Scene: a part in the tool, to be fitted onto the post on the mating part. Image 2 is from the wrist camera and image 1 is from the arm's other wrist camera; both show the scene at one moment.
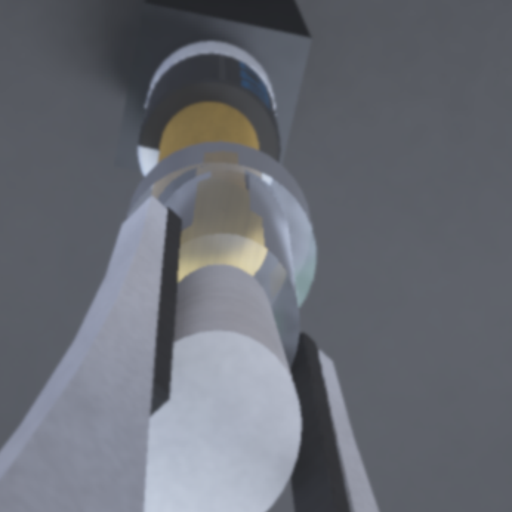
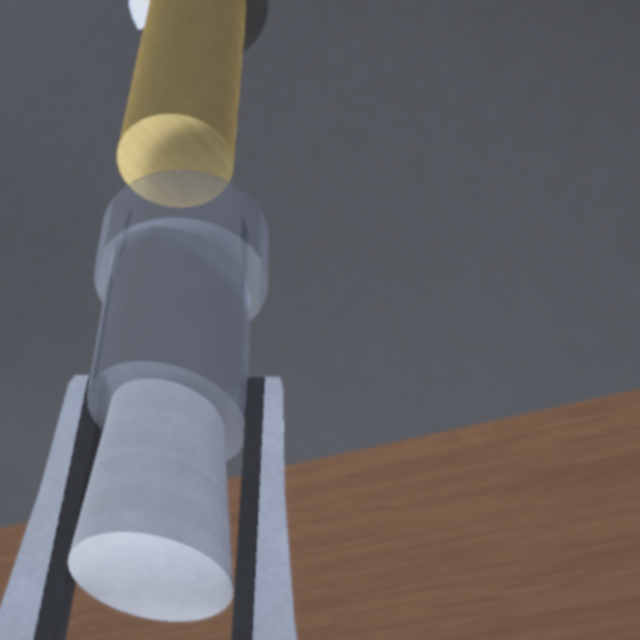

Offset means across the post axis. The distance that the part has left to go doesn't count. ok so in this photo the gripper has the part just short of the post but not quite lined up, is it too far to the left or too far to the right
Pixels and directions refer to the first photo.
too far to the right

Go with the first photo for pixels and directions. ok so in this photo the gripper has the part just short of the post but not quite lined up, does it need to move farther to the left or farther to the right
farther to the left

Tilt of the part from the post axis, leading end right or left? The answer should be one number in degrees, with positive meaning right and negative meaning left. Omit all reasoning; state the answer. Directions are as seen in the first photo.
+1

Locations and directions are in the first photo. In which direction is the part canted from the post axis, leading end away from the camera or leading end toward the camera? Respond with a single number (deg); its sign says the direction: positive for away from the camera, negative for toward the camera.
+1

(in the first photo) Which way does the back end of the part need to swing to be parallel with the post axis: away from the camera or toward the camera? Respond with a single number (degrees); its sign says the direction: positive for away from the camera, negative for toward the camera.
+1

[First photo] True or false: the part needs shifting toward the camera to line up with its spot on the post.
False

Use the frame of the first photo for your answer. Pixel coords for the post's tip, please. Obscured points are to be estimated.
(206, 237)

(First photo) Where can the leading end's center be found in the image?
(218, 230)

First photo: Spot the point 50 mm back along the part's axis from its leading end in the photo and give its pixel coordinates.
(209, 416)

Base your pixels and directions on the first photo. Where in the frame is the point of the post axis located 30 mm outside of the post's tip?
(204, 325)

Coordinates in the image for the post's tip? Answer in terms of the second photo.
(175, 162)

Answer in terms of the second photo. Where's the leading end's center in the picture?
(186, 234)

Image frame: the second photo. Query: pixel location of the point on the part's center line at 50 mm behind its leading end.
(156, 544)

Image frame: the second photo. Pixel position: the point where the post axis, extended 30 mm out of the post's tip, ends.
(153, 310)

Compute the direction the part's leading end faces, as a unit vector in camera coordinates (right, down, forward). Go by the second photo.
[-0.01, -0.73, 0.69]

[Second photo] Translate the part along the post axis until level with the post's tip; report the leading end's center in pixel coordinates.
(192, 186)

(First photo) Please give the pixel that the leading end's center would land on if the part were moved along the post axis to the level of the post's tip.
(218, 204)
